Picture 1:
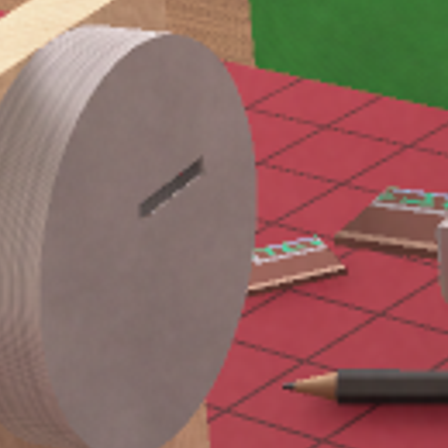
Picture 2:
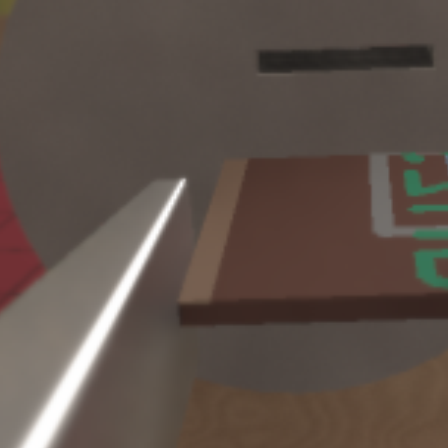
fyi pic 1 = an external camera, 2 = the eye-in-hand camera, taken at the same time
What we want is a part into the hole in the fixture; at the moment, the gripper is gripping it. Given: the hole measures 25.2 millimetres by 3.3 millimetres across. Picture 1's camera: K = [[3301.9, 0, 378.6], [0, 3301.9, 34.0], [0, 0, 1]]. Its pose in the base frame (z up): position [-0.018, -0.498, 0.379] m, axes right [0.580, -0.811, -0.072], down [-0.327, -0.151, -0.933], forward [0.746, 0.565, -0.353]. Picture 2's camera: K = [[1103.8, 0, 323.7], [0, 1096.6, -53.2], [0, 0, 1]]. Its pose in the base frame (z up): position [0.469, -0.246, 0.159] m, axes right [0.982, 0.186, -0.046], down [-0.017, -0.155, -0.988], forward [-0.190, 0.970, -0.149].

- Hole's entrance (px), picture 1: (172, 188)
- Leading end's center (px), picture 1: (361, 216)
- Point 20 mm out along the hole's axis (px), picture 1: (259, 200)
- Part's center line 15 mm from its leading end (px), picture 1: (430, 225)
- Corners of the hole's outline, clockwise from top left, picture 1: (140, 205), (202, 157), (203, 172), (141, 220)
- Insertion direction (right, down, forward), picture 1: [-0.89, -0.10, 0.44]
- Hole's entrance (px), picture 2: (345, 60)
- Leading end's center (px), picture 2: (339, 164)
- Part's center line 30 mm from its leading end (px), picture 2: (335, 298)
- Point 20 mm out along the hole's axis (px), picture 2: (344, 100)
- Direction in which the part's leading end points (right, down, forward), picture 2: [0.02, -0.15, 0.99]
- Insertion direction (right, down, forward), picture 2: [0.03, -0.15, 0.99]
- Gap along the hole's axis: 43 mm
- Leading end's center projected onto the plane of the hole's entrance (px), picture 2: (343, 61)
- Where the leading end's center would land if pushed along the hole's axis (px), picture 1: (171, 190)

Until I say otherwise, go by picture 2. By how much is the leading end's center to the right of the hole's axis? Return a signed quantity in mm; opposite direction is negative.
0
